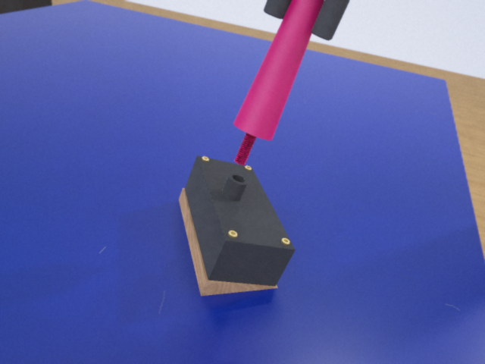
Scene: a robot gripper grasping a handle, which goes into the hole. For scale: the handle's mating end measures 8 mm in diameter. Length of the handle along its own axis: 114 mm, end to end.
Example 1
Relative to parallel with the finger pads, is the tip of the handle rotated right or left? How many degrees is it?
Right, 1 degree
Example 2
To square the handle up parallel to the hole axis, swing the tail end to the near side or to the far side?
Near side
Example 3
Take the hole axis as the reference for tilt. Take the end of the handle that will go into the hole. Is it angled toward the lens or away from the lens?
Toward the lens
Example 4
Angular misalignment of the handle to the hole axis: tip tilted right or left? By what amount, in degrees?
0 degrees
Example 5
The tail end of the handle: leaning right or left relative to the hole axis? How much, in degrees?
0 degrees
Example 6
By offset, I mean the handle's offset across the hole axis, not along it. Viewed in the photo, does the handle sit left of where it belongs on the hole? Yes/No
Yes
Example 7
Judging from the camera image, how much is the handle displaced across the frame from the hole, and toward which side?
4 mm toward the left
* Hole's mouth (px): (238, 178)
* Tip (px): (239, 162)
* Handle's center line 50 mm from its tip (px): (269, 91)
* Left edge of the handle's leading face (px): (234, 160)
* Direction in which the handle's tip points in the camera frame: [-0.38, 0.88, 0.29]
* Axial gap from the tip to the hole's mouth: 11 mm
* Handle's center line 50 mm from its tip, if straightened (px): (268, 93)
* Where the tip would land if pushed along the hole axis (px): (233, 177)
